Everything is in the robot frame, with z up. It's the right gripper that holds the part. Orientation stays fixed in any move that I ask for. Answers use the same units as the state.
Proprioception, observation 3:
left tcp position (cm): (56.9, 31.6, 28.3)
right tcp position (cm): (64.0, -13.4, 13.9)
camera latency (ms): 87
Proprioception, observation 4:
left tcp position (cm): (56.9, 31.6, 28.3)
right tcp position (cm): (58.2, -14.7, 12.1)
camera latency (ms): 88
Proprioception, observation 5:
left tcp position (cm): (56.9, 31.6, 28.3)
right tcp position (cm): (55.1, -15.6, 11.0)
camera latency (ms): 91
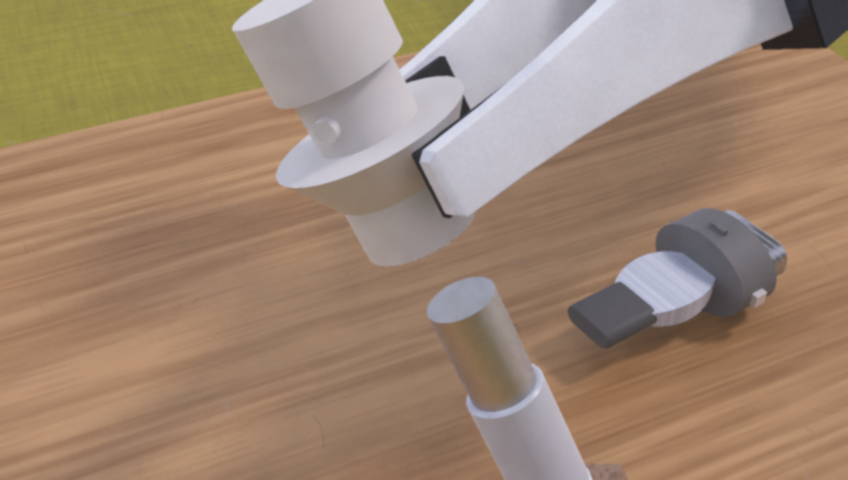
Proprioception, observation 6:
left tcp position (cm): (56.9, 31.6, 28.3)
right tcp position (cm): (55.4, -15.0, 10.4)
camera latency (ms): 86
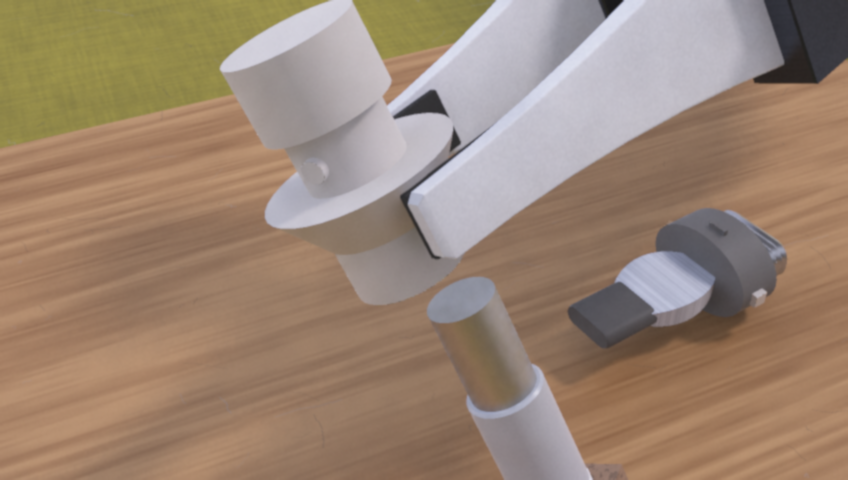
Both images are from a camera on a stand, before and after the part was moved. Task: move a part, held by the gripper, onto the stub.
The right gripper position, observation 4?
(58.2, -14.7, 12.1)
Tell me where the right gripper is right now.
(55.4, -15.0, 10.4)
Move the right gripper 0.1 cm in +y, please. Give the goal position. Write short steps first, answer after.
Now at (55.4, -15.0, 10.4)
Move by (0.0, 0.1, 0.0)
x: 55.4 + 0.0 = 55.4
y: -15.0 + 0.1 = -14.9
z: 10.4 + 0.0 = 10.4
Answer: (55.4, -14.9, 10.4)
